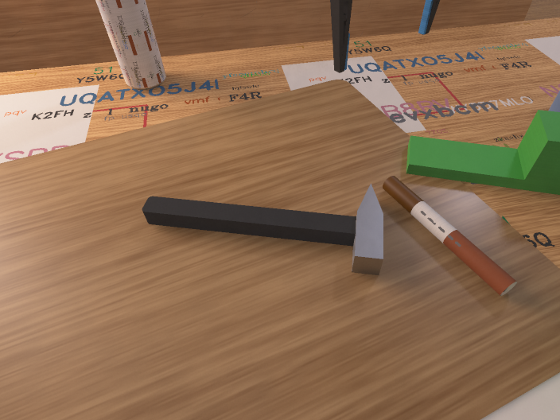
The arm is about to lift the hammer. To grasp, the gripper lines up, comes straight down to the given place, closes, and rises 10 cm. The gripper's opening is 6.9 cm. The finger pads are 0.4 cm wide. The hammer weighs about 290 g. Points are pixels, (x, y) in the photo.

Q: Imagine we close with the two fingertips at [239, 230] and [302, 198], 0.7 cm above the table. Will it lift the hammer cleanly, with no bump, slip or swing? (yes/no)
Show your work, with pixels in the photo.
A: Way in: clear.
The fingers overlap it by 1.0 cm from their tips.
Width at the pads: 2.7 cm
Once gripped, the pads press on it about 30° from head-on.
Weight: about 290 g
Center of mass: [352, 231], 8.4 cm horizontally from the middle of where it's gripped
That's more twist than the pads can resist.
Answer: no
